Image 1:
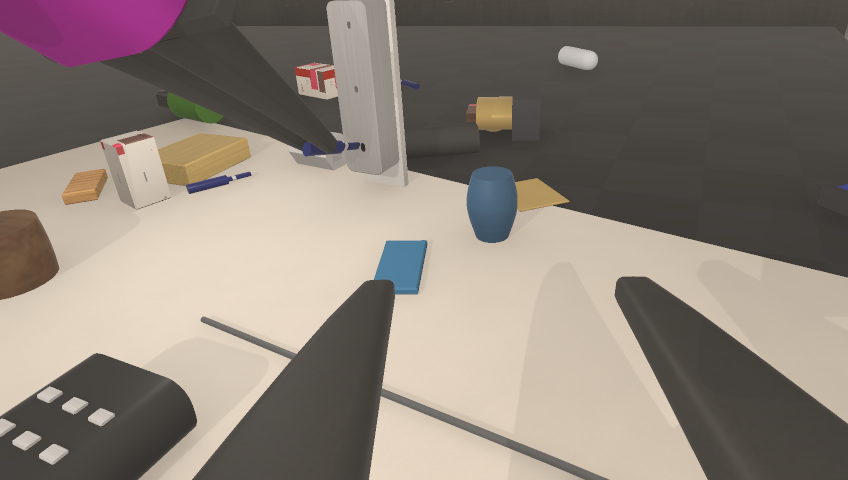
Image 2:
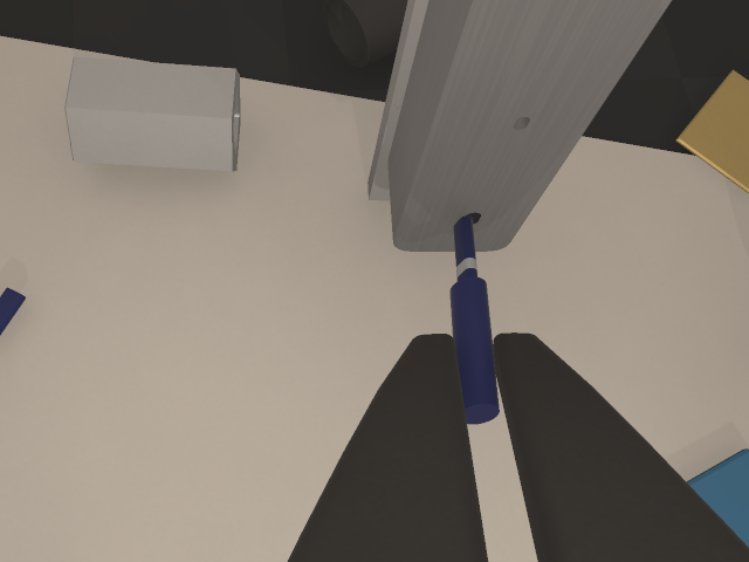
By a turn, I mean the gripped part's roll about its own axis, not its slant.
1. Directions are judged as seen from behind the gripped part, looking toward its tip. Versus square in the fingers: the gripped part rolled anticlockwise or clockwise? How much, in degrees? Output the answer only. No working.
30.8° clockwise
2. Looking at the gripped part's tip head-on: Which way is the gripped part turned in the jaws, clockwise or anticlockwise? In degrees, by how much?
30.8° anticlockwise
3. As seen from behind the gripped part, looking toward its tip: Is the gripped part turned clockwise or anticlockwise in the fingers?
Clockwise
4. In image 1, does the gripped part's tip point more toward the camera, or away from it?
Away
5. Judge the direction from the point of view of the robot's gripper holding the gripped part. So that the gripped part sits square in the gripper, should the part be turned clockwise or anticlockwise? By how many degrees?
30.8° anticlockwise
